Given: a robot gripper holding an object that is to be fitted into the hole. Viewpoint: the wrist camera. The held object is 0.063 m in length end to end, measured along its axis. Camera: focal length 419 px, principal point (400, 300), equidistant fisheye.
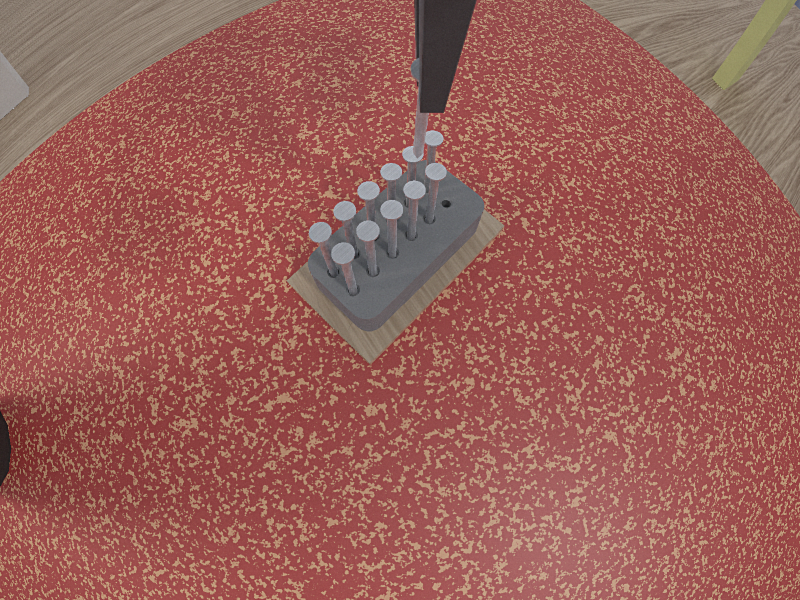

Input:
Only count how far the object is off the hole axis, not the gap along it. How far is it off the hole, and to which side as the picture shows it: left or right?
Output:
16 mm to the left

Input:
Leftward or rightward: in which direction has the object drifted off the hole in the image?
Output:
Leftward

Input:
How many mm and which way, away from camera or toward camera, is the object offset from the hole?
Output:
12 mm toward the camera.

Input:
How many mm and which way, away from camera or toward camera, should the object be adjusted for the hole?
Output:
12 mm away from the camera.

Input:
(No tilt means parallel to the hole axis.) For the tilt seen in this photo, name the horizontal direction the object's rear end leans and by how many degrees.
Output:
Right, 2°

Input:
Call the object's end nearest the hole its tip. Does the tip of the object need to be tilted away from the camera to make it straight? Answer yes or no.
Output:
no

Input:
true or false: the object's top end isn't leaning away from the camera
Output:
true

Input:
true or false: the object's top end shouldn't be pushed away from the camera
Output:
false
